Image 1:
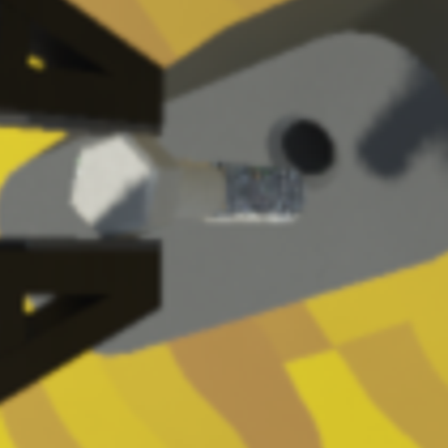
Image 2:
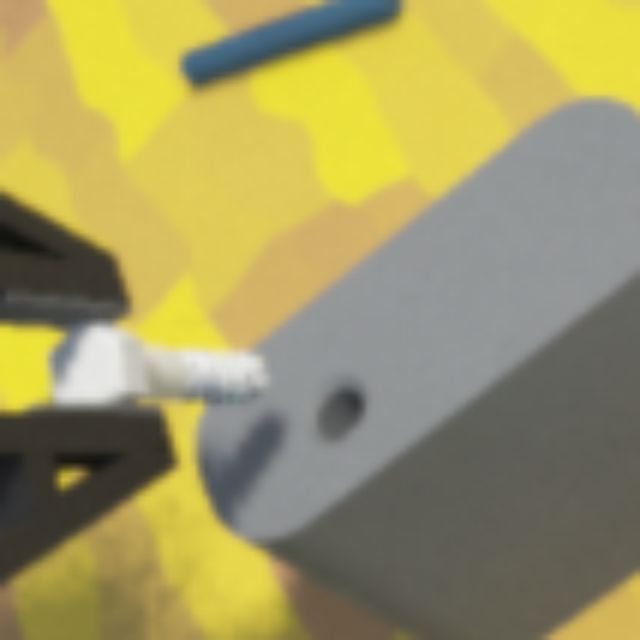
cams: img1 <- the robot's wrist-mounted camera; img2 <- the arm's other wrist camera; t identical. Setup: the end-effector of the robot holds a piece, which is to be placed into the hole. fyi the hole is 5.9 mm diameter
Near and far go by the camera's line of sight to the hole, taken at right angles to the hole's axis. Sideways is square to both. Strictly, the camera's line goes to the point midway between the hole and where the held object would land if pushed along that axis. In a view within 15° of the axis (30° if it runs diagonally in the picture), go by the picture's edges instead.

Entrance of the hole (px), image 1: (303, 152)
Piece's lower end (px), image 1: (283, 194)
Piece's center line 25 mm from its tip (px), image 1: (125, 186)
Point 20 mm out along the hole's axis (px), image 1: (202, 237)
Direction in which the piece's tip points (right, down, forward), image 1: [0.55, 0.02, 0.83]
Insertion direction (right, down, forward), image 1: [0.50, -0.41, 0.77]
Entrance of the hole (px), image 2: (334, 409)
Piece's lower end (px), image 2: (245, 379)
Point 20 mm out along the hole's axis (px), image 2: (214, 323)
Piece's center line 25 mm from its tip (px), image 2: (95, 371)
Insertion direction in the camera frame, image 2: [0.63, 0.41, 0.66]
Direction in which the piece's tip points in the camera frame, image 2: [0.55, 0.02, 0.83]
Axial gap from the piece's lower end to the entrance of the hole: 10.6 mm
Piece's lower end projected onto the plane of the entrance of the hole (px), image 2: (307, 421)
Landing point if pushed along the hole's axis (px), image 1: (334, 151)

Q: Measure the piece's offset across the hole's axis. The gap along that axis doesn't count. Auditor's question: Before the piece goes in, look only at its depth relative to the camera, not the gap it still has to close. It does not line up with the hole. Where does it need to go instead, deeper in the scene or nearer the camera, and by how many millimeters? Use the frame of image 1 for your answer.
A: Deeper in the scene, 2.9 mm

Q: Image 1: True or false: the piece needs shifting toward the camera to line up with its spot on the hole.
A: False

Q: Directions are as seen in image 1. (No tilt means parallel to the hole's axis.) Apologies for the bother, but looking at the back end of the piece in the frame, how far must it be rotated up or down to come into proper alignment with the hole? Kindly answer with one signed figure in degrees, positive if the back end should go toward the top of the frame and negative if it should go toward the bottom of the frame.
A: -20.8°

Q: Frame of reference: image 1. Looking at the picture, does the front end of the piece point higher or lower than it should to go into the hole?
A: lower

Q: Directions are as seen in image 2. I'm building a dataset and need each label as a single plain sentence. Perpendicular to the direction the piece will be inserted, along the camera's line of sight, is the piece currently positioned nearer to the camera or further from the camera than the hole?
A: It is positioned further from the camera.

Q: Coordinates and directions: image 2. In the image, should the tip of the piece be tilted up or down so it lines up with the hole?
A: down

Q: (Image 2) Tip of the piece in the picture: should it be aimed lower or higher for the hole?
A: lower
